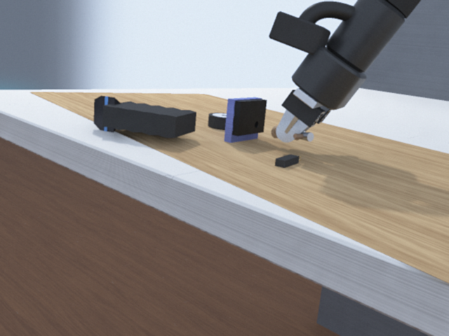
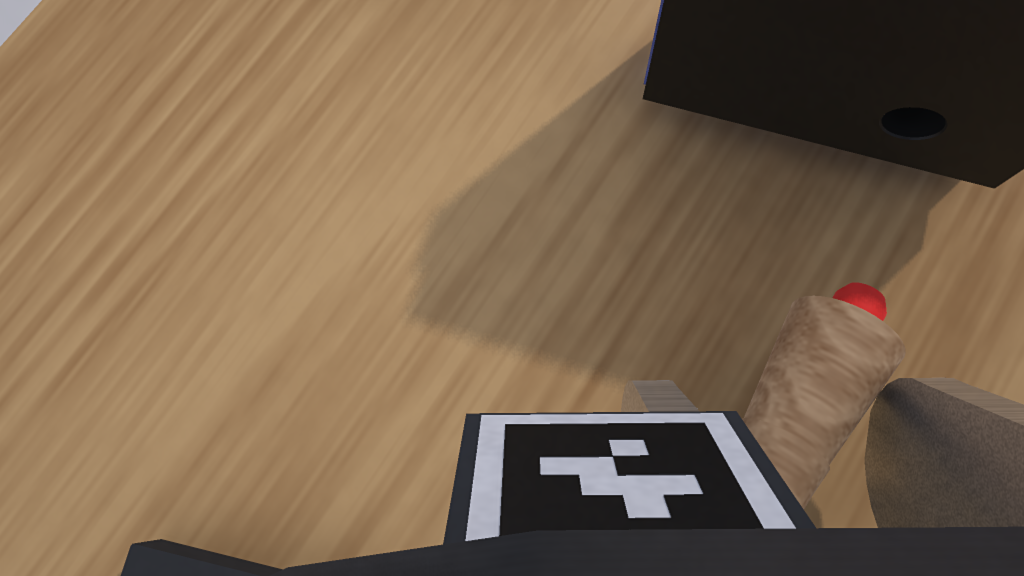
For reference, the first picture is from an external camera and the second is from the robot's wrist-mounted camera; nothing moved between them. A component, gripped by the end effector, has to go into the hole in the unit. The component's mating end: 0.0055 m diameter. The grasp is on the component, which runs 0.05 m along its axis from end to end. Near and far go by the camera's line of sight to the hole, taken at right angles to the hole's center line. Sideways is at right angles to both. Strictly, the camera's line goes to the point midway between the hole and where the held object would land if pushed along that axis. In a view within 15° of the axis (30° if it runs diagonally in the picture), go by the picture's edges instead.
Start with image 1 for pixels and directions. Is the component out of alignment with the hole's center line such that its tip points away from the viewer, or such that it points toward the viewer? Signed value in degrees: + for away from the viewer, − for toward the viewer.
17
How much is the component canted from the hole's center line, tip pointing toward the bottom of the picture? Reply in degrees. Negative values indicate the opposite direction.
3
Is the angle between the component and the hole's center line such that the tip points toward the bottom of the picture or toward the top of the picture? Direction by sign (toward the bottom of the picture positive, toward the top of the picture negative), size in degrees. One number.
3
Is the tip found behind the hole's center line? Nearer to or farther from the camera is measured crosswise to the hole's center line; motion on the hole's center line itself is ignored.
yes
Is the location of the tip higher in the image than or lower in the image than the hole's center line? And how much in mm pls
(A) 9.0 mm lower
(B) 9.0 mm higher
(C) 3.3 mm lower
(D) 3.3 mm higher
C
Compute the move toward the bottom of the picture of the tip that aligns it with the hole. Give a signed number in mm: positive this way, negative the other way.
-3.3
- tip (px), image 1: (272, 131)
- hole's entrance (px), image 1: (256, 124)
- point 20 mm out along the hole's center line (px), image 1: (273, 128)
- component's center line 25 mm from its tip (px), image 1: (290, 134)
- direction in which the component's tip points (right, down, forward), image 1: [-0.58, -0.15, 0.80]
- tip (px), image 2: (865, 294)
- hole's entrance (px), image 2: (912, 124)
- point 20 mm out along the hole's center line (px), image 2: (877, 295)
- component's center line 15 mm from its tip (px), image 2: (802, 410)
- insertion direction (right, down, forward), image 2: [0.30, -0.92, 0.23]
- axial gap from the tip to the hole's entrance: 19.0 mm
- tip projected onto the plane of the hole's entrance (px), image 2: (898, 138)
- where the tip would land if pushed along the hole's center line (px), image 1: (256, 128)
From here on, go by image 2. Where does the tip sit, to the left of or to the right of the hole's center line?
left
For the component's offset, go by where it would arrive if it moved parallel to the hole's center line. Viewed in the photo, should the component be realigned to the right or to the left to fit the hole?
Right
